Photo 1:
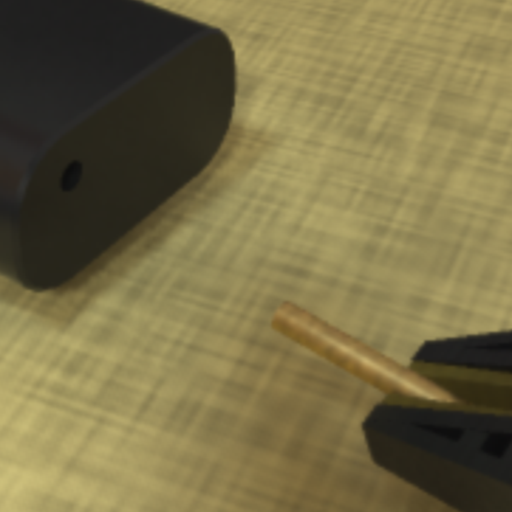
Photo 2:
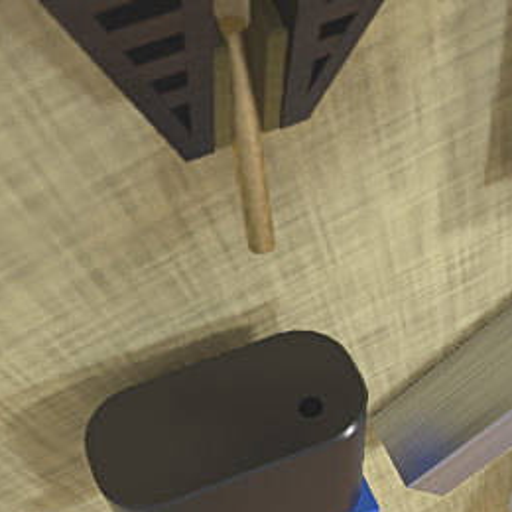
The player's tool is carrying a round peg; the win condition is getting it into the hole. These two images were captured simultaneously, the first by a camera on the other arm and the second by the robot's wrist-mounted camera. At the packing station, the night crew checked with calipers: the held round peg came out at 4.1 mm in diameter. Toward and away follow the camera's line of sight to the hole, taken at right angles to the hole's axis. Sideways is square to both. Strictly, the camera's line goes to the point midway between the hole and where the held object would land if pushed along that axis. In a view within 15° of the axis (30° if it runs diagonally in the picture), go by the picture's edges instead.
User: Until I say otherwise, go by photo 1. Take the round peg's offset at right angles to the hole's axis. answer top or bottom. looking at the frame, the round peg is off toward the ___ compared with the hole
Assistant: bottom
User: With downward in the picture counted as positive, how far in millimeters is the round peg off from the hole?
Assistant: +4.7 mm
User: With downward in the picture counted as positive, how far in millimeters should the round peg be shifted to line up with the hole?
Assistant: -4.7 mm
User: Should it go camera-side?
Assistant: Yes.
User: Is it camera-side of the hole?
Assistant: No.
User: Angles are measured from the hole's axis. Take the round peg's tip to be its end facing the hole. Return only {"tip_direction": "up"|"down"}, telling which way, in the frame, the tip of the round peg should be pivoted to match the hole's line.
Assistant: {"tip_direction": "down"}
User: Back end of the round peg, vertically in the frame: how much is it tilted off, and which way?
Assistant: 4°, down
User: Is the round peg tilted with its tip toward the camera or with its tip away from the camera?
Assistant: It's tilted 4° with its tip toward the camera.
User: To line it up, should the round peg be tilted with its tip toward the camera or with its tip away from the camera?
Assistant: Tilt it 4° with its tip away from the camera.
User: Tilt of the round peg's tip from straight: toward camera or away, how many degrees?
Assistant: Toward, 4°
